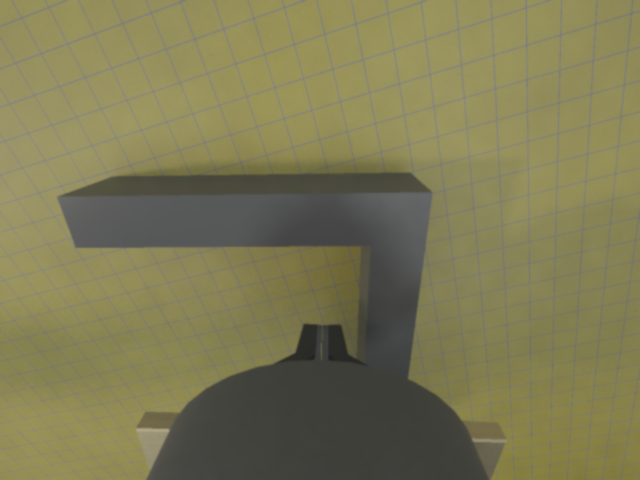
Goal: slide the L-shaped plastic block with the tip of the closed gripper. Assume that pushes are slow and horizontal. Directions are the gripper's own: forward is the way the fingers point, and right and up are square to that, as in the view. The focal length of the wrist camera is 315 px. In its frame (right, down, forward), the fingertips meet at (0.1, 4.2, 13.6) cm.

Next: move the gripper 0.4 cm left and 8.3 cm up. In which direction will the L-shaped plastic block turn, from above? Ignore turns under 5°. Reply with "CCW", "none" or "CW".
none
